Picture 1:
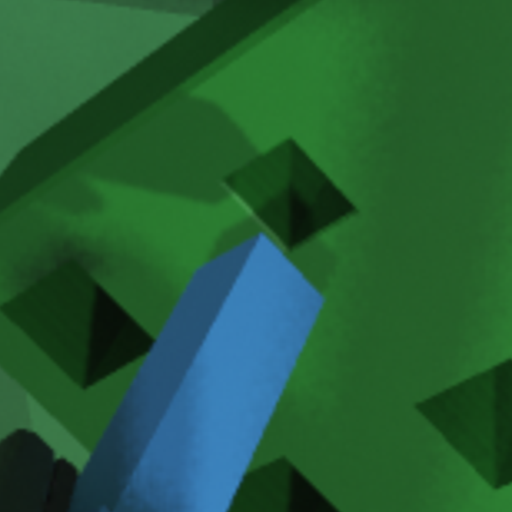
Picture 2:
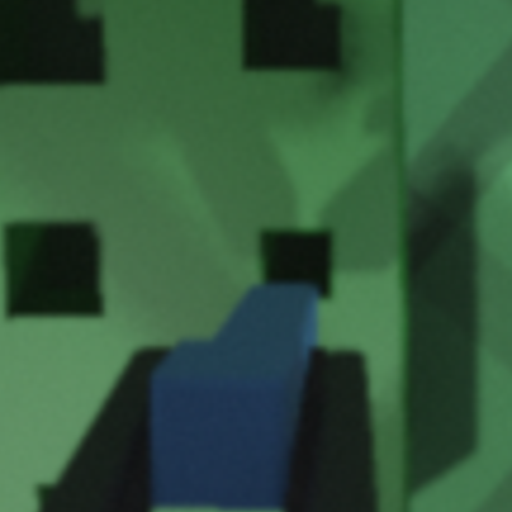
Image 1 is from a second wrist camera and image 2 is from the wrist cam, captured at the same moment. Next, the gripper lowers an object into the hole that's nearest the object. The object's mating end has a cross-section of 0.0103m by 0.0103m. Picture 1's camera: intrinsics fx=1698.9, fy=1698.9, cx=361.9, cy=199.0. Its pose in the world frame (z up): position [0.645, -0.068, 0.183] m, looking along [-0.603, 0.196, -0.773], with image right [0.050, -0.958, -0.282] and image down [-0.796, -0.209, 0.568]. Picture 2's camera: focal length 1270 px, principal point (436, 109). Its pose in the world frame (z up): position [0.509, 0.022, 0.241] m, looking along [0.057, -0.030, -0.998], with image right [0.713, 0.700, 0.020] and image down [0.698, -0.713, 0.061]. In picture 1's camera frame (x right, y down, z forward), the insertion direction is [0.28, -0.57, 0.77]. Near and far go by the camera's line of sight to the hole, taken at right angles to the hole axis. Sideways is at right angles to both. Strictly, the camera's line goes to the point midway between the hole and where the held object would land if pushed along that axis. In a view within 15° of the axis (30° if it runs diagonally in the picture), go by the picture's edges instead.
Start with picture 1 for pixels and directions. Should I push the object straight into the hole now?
Not yet. Shift the object 2.0 mm left and 4.2 mm away from the camera. Then push it straight in.
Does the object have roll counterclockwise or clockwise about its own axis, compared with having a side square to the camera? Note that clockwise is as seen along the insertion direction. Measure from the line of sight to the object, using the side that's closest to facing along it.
clockwise
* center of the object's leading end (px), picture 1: (260, 284)
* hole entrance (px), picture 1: (288, 196)
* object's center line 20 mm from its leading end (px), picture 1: (195, 409)
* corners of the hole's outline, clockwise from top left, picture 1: (222, 182), (289, 139), (355, 210), (287, 250)
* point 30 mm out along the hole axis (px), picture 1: (198, 357)
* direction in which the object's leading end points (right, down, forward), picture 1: [0.27, -0.58, 0.77]
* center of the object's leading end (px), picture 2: (284, 318)
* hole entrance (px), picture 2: (296, 264)
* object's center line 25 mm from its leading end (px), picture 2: (262, 360)
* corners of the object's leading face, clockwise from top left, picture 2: (251, 285), (318, 285), (318, 352), (250, 351)
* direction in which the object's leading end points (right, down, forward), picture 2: [0.00, -0.06, 1.00]
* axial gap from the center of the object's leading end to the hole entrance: 20.0 mm
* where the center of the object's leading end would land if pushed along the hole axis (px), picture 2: (296, 291)
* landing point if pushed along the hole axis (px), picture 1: (316, 180)
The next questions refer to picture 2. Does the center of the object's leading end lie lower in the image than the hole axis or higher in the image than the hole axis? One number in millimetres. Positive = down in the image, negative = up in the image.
4.7
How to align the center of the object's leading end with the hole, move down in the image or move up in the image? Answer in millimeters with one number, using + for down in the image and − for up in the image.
-4.7
